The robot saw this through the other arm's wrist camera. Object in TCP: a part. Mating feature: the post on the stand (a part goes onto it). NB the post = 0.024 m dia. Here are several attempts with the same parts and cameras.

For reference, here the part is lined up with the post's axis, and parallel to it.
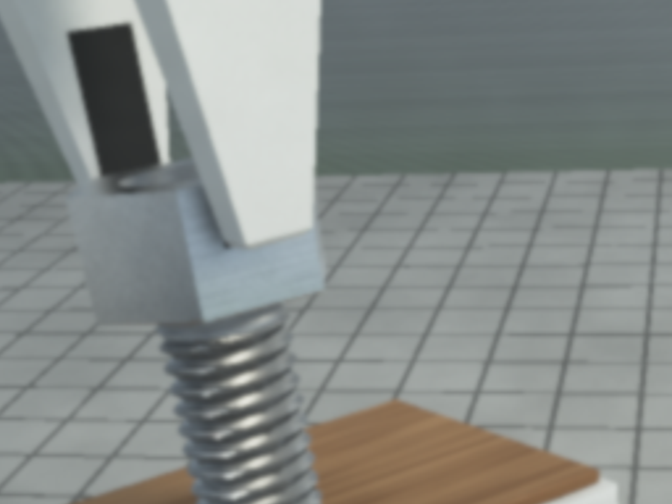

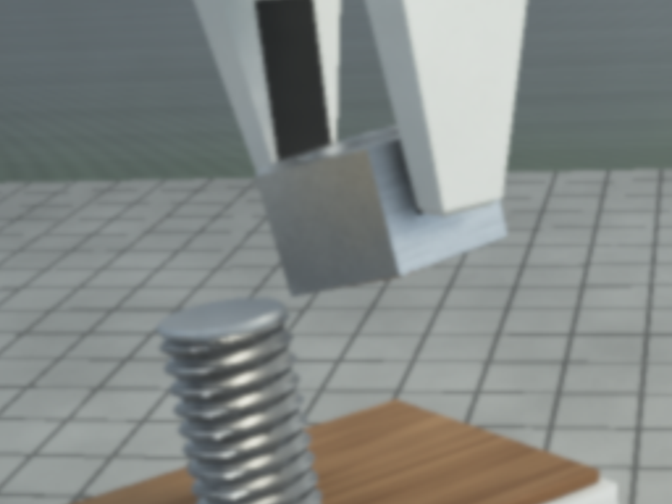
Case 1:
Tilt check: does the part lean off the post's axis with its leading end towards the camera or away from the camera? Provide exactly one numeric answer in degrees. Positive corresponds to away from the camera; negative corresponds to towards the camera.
-3

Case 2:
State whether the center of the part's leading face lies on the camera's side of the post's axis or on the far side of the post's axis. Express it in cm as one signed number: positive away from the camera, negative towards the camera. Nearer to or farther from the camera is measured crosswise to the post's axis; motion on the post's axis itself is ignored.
0.5

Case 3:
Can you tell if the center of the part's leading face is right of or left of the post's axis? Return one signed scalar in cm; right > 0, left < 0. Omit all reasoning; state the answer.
3.3
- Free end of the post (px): (220,313)
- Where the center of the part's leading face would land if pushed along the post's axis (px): (399,279)
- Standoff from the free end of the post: 0.4 cm

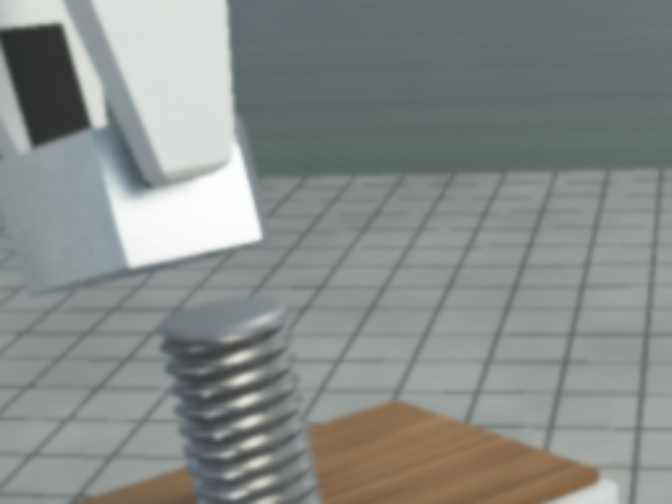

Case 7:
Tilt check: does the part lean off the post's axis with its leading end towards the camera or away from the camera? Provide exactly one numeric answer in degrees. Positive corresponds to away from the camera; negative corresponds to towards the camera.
-11

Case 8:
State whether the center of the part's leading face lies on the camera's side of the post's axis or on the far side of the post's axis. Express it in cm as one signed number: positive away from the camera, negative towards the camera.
-0.4

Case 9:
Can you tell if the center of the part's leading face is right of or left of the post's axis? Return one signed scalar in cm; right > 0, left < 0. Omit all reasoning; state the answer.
-0.9
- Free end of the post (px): (220,313)
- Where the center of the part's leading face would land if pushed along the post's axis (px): (170,328)
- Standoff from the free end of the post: 1.0 cm

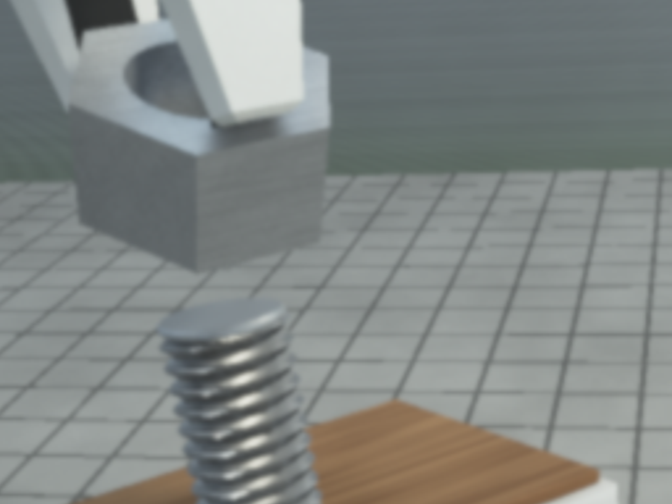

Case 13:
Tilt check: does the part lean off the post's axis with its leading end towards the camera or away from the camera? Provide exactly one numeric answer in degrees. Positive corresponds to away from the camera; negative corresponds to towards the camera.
25

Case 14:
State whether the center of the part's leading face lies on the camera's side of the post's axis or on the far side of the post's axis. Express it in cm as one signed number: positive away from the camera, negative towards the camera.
-0.3

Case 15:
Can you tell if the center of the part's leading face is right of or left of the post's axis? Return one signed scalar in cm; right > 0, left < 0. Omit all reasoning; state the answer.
0.1
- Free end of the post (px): (220,313)
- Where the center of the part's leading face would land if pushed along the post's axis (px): (228,315)
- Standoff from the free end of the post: 2.0 cm

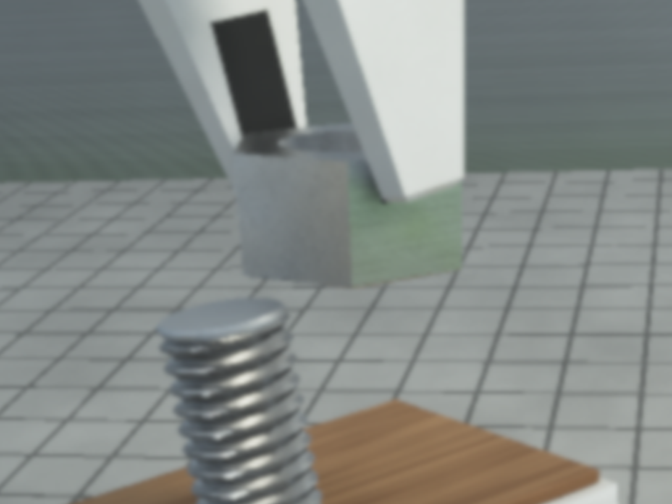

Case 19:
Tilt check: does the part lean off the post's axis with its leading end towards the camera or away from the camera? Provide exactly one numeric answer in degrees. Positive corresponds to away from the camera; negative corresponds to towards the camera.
3

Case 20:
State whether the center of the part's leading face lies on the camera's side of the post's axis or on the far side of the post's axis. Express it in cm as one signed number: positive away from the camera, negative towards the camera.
1.1

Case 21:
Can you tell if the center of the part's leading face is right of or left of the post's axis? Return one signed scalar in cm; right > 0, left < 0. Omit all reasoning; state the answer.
2.5
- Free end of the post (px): (220,313)
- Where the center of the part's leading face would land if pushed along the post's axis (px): (355,278)
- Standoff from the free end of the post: 0.4 cm

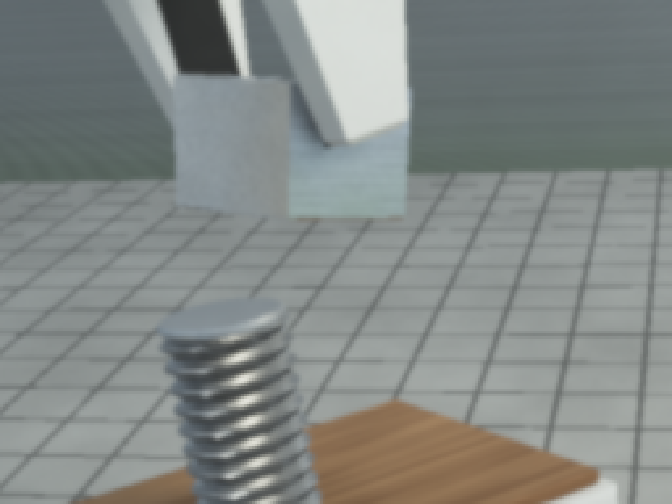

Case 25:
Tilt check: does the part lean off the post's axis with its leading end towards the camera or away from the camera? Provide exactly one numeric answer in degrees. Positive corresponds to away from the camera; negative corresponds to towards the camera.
-2

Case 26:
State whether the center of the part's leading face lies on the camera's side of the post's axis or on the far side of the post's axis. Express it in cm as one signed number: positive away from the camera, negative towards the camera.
0.7

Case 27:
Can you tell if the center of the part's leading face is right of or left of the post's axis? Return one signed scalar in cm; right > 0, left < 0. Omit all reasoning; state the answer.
1.6
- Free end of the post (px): (220,313)
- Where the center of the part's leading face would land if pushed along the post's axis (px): (308,290)
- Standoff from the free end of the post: 1.5 cm

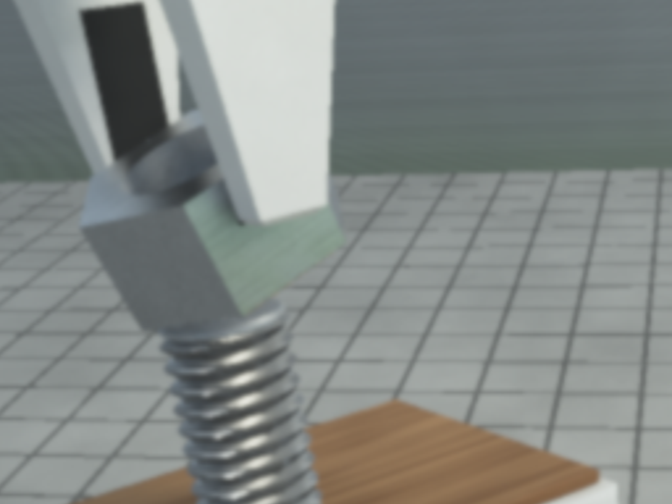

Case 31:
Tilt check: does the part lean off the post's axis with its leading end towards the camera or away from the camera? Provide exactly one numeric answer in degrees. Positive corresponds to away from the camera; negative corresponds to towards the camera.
12

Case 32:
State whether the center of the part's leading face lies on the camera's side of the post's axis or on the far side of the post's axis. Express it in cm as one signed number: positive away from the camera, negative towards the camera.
0.3

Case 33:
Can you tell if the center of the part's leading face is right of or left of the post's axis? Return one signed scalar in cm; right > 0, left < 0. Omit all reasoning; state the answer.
0.6
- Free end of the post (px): (220,313)
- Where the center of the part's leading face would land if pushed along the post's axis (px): (251,304)
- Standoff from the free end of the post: 0.8 cm

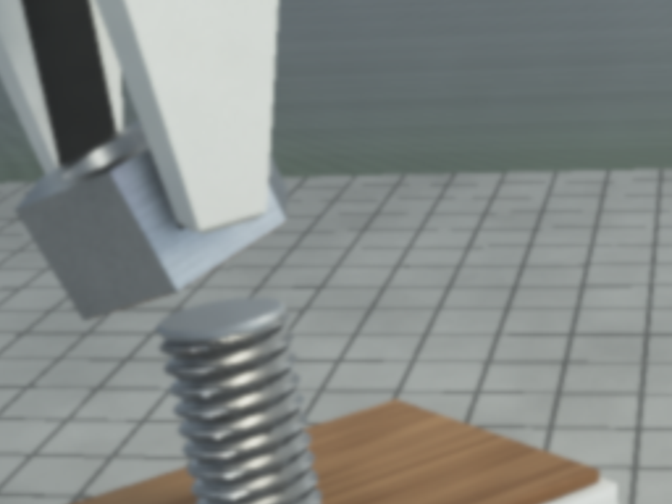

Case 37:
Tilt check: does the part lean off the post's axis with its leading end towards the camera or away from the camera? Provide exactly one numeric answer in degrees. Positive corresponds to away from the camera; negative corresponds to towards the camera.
3

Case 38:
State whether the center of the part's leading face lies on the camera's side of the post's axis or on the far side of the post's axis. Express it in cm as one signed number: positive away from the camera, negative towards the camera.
0.3

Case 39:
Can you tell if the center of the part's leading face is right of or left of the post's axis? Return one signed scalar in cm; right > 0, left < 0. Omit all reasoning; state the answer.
-0.3
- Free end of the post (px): (220,313)
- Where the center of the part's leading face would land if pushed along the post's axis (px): (201,313)
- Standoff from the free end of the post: 1.0 cm
